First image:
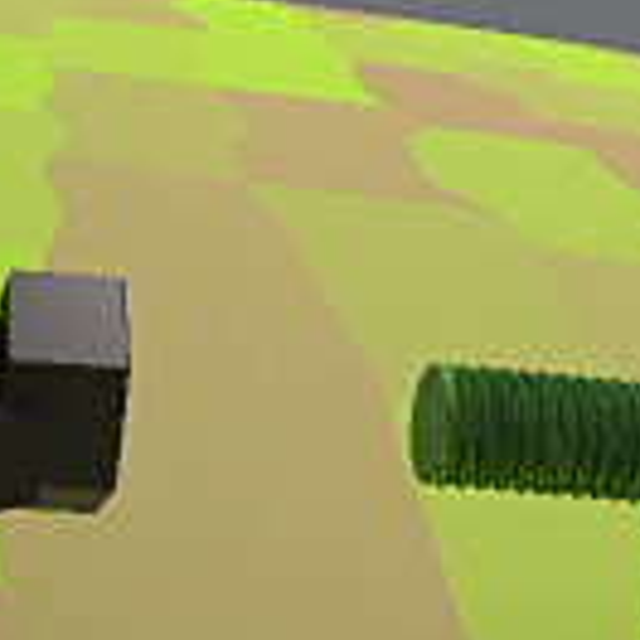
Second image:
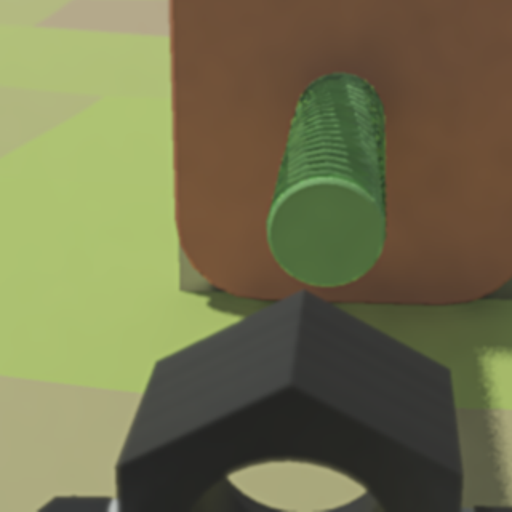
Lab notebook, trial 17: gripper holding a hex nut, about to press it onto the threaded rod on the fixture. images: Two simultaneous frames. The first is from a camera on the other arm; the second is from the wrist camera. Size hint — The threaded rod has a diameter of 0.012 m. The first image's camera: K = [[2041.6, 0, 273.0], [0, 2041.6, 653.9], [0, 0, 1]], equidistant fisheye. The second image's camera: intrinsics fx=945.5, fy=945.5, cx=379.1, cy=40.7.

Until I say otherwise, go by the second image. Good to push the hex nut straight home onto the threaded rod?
Yes. It's lined up and straight, so guide it straight on.

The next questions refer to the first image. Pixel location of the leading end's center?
(111, 398)

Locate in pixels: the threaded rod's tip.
(427, 423)

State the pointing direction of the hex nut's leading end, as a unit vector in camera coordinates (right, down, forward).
[0.97, 0.05, 0.22]

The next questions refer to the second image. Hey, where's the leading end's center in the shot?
(302, 435)

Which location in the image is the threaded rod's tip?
(326, 234)

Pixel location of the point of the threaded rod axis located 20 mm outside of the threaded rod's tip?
(311, 354)

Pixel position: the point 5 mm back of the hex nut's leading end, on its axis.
(296, 488)

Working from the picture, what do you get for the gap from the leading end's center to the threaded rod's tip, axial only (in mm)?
29.5 mm

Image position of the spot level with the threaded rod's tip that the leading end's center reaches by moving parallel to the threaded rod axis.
(326, 234)

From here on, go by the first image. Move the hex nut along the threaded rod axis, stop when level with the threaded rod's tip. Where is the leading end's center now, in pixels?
(427, 422)
